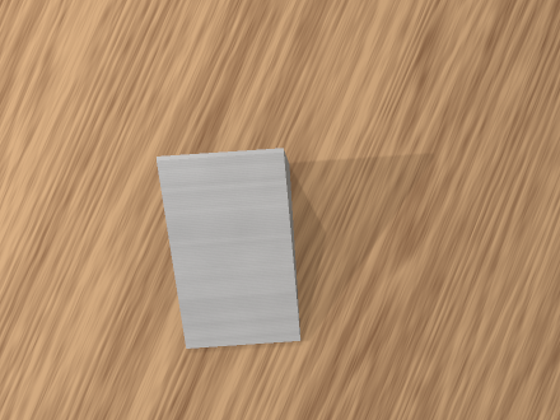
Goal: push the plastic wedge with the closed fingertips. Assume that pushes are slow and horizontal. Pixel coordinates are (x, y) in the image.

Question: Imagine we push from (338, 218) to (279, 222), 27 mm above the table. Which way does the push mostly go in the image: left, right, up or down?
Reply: left

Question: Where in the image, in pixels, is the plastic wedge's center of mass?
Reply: (233, 227)

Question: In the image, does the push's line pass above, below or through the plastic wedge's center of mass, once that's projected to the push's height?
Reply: Through it

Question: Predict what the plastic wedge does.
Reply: It slides along with almost no turn.
